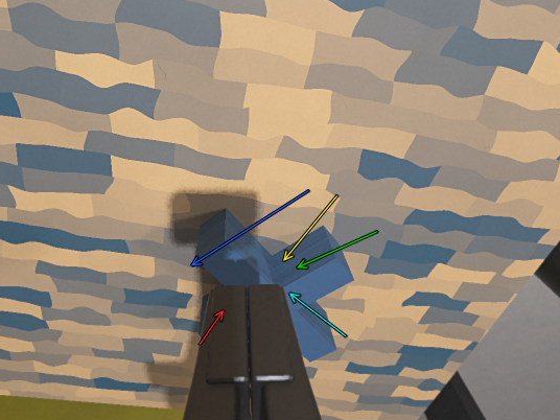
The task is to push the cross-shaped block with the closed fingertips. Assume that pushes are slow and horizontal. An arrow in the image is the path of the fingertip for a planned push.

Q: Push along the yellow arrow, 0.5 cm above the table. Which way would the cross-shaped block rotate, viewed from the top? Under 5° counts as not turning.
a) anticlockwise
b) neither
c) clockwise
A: c
